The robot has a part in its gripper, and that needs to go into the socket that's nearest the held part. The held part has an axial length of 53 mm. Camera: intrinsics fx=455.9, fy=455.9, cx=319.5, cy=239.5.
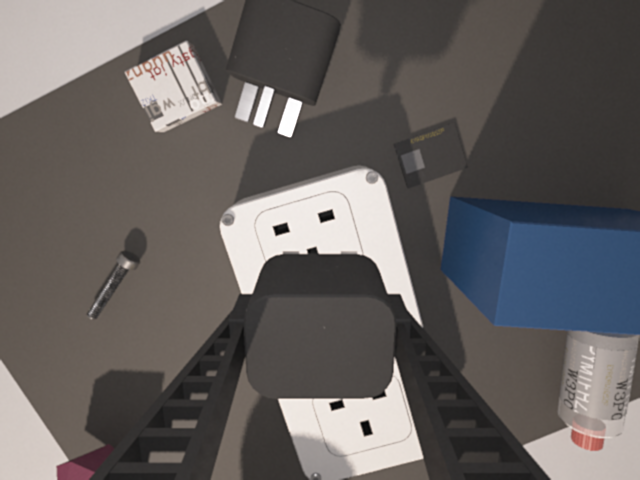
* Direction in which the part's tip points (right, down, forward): [0.00, -0.29, 0.96]
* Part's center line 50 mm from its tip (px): (320, 343)
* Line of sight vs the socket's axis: 12 deg
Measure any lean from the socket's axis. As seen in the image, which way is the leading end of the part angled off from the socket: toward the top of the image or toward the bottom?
top
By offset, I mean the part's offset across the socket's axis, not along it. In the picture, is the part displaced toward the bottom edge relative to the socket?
Yes
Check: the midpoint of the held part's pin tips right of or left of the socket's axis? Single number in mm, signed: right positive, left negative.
+4.7
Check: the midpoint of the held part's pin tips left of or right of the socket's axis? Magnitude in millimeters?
Right, 4.7 mm
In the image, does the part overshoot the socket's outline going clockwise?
Yes.
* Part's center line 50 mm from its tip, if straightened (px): (320, 330)
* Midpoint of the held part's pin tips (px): (320, 278)
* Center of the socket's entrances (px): (309, 241)
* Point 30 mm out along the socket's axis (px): (308, 257)
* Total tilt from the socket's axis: 5 deg
